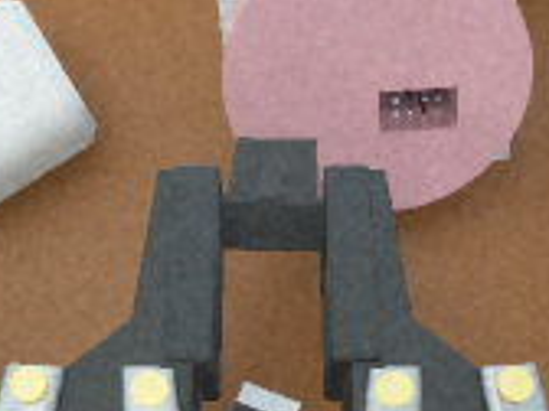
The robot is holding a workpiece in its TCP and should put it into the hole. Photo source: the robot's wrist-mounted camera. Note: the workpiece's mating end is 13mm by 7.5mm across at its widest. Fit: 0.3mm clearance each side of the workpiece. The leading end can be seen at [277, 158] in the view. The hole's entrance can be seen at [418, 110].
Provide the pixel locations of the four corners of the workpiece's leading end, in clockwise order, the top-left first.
[237, 136], [317, 138], [316, 179], [237, 177]
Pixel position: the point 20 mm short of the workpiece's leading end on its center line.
[272, 220]
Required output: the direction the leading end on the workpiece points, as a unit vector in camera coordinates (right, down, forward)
[0.04, -0.37, 0.93]
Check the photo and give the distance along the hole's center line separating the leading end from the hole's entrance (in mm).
12 mm
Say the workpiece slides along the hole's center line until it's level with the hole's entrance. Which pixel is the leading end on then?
[277, 123]
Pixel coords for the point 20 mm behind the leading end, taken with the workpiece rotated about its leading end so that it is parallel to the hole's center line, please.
[275, 230]
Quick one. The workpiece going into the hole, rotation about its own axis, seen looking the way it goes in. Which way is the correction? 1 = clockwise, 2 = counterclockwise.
2
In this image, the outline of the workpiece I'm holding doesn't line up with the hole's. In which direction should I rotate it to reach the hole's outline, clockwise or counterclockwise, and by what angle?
Counterclockwise, 4.7°.
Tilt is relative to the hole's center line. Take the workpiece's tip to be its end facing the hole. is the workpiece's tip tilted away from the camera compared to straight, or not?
yes
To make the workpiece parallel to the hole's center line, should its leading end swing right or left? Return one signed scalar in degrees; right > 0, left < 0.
-0.7
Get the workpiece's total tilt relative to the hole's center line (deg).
5.2°
